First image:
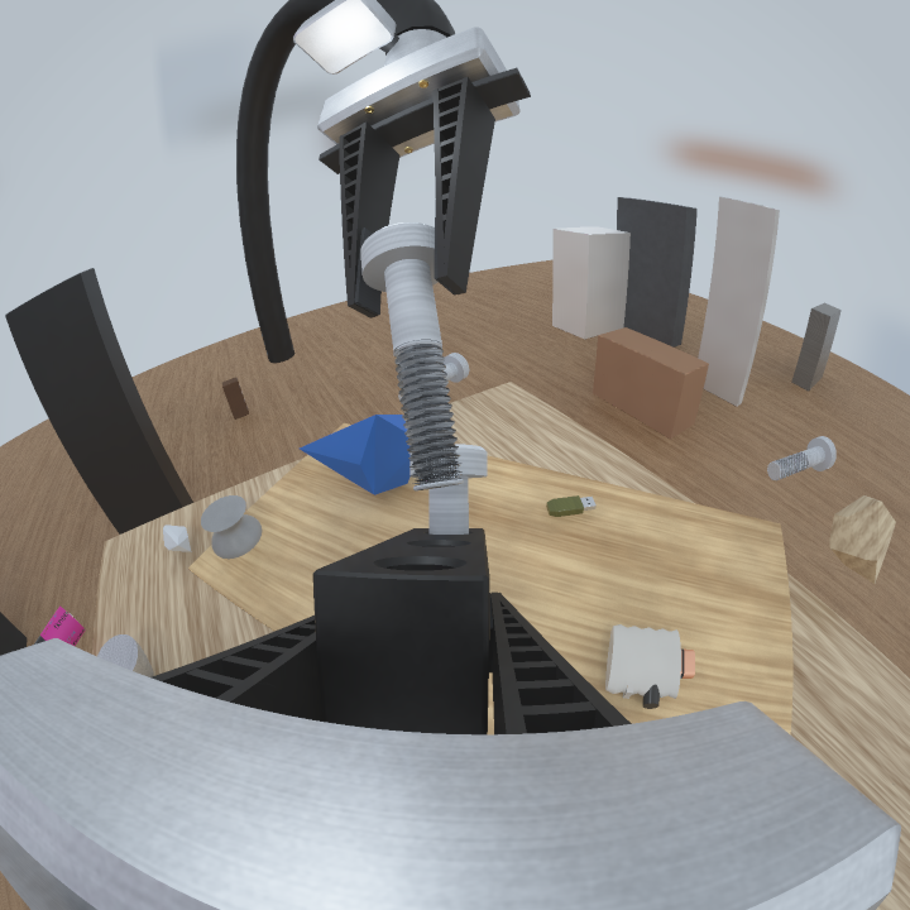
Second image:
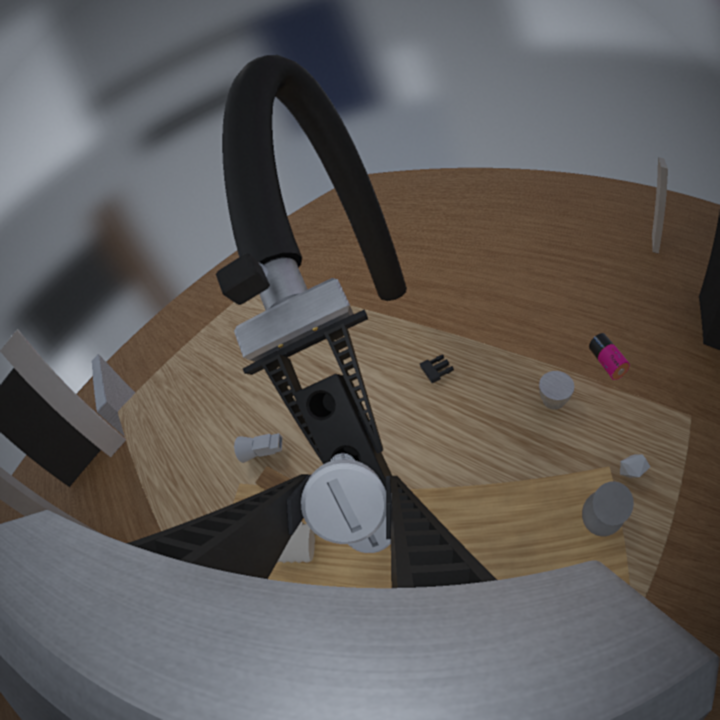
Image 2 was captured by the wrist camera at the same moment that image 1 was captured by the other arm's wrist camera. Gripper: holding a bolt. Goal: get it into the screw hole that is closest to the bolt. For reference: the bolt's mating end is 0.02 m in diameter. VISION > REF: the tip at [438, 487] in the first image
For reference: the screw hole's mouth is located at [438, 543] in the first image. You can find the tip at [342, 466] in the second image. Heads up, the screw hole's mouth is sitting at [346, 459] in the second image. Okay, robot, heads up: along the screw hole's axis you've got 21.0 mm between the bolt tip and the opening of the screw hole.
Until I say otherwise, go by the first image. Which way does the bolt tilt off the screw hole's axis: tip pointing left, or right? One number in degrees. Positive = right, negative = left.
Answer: 9
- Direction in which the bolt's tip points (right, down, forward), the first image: [0.16, 0.98, -0.10]
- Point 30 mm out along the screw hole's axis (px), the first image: [438, 463]
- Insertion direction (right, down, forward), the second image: [0.07, 0.07, 0.99]
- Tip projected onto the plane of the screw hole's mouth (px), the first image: [439, 543]
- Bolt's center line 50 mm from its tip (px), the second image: [343, 480]
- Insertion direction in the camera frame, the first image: [0.00, 0.99, -0.10]
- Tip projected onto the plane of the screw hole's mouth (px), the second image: [345, 459]
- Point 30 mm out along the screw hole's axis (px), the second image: [341, 469]

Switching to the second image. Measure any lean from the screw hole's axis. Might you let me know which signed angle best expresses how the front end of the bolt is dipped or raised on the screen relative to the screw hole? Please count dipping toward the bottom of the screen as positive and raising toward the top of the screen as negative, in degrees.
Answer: +4°

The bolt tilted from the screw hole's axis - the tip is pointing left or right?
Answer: Left

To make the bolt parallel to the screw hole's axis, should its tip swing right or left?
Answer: Right
